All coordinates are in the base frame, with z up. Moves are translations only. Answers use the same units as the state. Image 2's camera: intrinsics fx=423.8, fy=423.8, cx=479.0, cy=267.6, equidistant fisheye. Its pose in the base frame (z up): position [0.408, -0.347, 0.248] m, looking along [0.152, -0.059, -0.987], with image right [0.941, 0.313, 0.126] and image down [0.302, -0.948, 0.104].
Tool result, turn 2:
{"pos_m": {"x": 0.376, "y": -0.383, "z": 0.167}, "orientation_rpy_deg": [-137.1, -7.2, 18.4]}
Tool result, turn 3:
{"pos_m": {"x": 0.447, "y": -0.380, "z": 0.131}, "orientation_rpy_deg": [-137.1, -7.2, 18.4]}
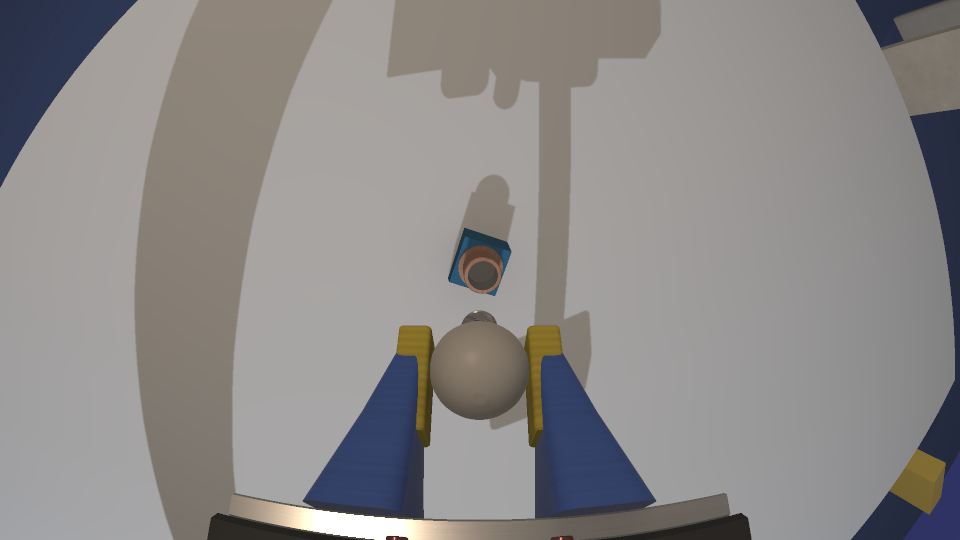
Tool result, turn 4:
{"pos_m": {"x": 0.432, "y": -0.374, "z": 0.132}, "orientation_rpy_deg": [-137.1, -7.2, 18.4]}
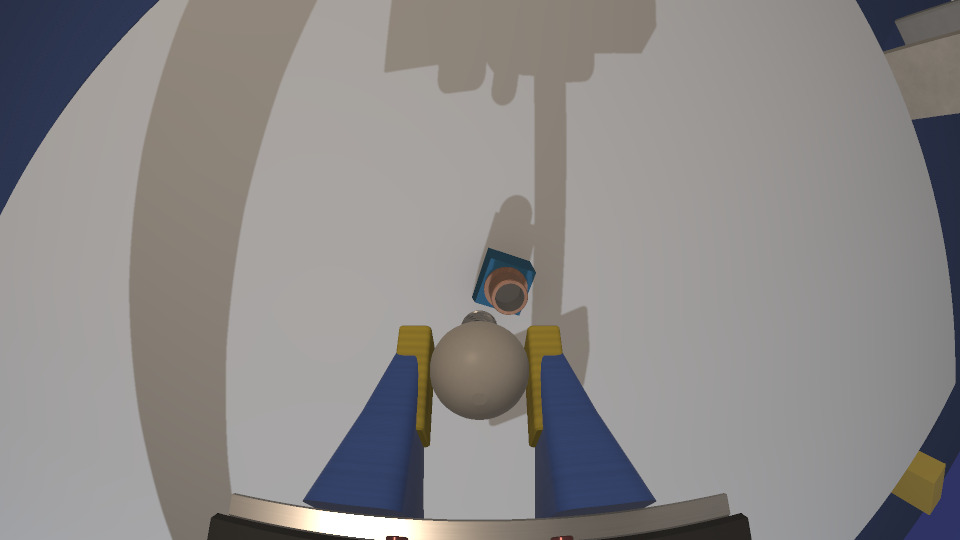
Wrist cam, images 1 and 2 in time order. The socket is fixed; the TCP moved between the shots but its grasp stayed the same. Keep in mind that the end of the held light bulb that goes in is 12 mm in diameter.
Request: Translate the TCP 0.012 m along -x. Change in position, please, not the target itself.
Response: {"x": -0.012, "y": 0.000, "z": 0.000}

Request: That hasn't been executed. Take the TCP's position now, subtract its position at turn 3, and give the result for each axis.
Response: {"x": -0.015, "y": 0.006, "z": 0.001}

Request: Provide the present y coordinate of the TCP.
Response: -0.374
